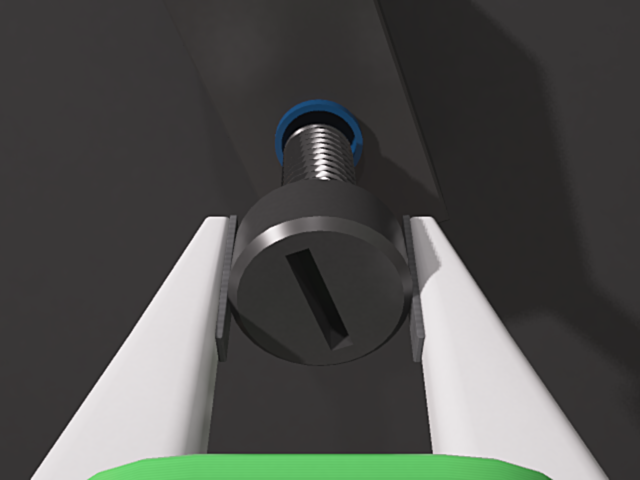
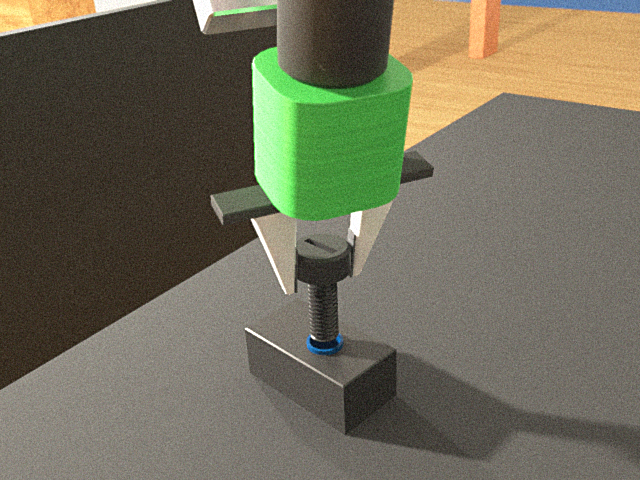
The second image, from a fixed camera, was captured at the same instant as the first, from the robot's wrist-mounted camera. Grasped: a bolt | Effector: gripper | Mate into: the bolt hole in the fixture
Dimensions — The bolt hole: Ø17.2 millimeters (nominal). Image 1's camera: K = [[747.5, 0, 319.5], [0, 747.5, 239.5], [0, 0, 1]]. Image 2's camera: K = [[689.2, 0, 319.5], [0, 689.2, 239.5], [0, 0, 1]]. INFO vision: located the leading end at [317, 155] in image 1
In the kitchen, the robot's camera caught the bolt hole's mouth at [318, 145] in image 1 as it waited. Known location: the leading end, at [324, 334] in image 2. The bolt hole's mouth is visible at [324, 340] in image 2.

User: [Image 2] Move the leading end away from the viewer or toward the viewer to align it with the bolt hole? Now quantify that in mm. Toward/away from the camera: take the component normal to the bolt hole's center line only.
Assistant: 0.4 mm away
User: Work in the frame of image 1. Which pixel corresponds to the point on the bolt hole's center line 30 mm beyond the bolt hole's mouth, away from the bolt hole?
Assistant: [318, 211]
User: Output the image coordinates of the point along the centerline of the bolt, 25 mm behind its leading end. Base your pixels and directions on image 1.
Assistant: [318, 210]
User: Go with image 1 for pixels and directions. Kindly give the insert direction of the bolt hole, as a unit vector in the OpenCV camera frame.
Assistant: [0.00, -0.53, 0.85]
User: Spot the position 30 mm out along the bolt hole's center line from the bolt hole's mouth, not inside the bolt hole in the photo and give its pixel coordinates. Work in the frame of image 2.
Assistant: [322, 293]
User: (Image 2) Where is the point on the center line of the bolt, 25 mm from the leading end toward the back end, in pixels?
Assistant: [322, 295]
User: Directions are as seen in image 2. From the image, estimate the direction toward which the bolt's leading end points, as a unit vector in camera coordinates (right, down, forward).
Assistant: [0.04, 0.88, 0.46]
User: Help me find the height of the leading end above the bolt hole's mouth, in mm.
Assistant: 4.2
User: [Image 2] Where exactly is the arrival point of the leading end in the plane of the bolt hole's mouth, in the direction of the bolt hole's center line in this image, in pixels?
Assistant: [324, 340]
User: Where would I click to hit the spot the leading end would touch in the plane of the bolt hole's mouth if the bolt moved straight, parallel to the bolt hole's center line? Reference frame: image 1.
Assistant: [318, 147]
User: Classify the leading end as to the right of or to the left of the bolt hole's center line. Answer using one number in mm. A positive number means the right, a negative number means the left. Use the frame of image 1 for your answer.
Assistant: -0.2
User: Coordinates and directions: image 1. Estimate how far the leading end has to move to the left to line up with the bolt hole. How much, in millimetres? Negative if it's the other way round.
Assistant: -0.2
